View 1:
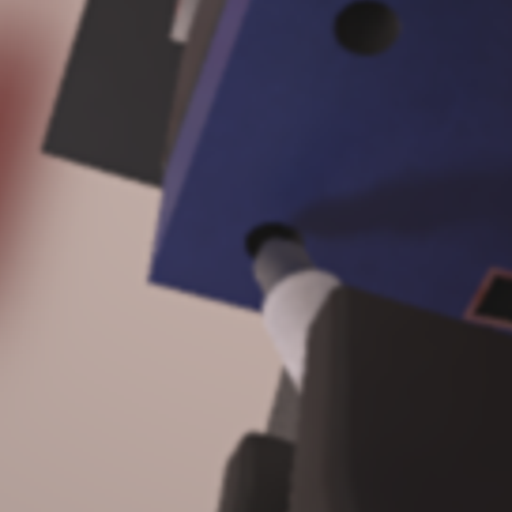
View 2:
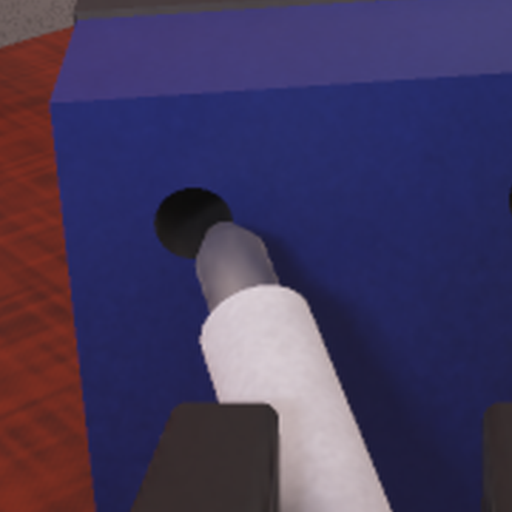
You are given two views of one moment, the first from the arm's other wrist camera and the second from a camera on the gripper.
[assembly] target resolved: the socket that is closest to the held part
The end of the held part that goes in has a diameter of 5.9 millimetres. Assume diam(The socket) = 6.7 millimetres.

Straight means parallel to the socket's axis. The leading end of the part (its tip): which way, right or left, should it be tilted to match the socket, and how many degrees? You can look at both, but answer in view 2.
Right, 16°
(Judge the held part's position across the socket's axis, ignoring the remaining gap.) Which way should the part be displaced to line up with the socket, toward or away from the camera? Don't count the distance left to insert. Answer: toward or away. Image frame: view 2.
away
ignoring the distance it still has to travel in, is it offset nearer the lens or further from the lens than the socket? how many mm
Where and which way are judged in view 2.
nearer the lens, 1 mm
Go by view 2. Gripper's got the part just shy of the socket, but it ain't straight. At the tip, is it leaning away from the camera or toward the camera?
Toward
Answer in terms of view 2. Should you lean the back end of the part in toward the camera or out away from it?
toward
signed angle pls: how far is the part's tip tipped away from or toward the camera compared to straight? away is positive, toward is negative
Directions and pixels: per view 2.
-12°
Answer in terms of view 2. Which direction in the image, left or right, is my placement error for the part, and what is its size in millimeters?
Right, 2 mm
